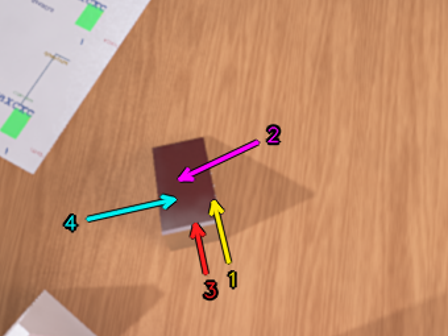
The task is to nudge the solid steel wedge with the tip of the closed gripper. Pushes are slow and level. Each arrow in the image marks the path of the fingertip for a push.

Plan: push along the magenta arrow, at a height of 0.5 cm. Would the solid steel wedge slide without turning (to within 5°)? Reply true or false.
false
